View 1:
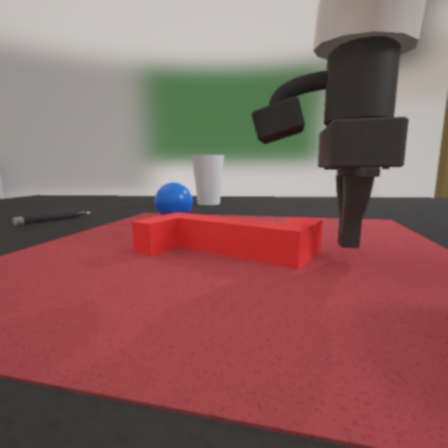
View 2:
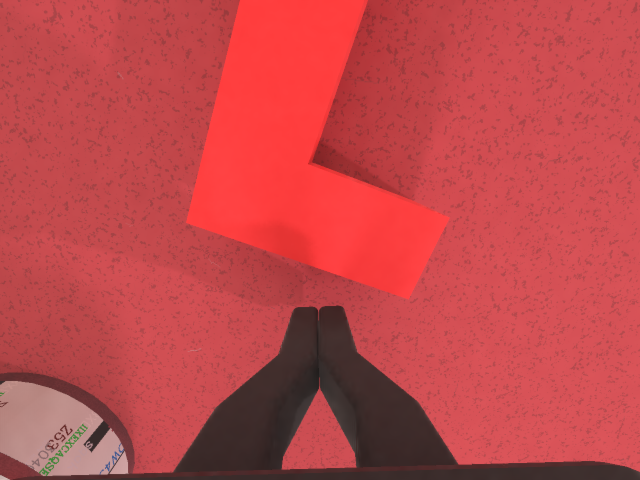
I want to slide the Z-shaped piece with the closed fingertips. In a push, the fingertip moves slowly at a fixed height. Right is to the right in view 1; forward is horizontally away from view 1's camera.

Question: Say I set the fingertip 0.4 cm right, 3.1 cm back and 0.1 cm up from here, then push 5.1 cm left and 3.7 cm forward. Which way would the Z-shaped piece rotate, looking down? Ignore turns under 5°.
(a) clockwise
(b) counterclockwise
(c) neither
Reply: c
